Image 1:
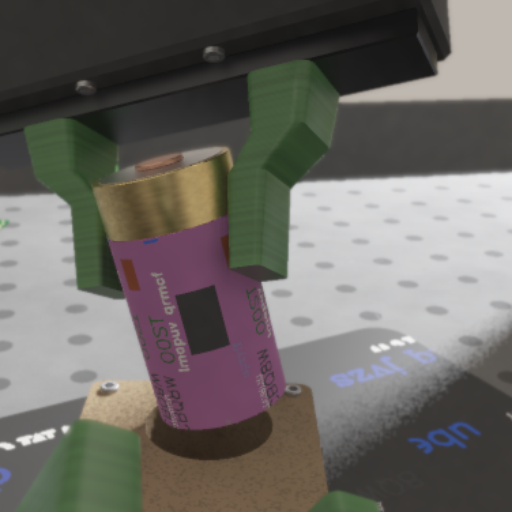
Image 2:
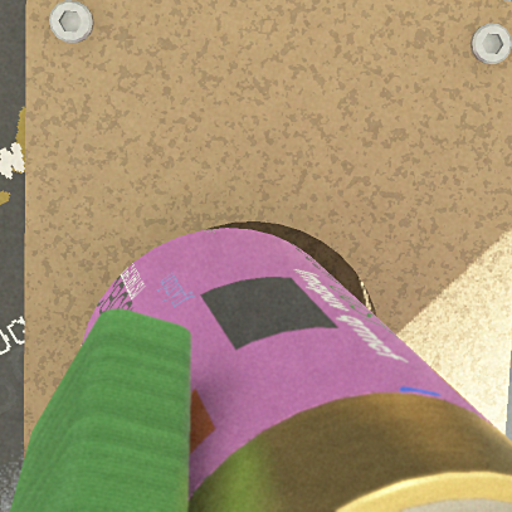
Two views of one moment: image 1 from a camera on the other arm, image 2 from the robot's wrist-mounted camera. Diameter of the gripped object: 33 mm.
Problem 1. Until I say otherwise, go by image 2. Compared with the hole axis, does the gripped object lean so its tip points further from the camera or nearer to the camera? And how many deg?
5.3° nearer

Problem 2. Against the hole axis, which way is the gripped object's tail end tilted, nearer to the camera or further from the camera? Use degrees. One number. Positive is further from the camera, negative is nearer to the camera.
5.3

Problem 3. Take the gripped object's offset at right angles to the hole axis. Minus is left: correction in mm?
3.8 mm

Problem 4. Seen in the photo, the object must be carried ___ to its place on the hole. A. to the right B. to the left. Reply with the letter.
A

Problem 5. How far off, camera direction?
0.8 mm too close to the camera.

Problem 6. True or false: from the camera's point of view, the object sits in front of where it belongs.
True

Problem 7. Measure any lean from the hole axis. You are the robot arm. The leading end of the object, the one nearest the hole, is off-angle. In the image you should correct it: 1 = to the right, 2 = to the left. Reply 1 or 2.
1
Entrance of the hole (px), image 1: (208, 423)
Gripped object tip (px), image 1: (223, 398)
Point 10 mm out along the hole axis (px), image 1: (208, 390)
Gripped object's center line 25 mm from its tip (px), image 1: (198, 308)
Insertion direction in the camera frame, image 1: [-0.01, 0.90, 0.43]
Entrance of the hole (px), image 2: (251, 349)
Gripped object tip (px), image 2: (220, 360)
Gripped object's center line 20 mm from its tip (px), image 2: (263, 432)
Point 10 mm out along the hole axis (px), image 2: (251, 372)
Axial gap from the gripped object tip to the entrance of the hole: 8.1 mm
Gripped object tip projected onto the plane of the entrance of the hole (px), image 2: (222, 342)
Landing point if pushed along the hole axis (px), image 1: (223, 425)

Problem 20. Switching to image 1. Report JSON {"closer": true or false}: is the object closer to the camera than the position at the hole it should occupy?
{"closer": true}

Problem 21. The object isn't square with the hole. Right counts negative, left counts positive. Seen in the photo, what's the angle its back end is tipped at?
14.5°

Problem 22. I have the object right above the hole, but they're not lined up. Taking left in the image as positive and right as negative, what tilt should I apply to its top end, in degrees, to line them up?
-14.5°
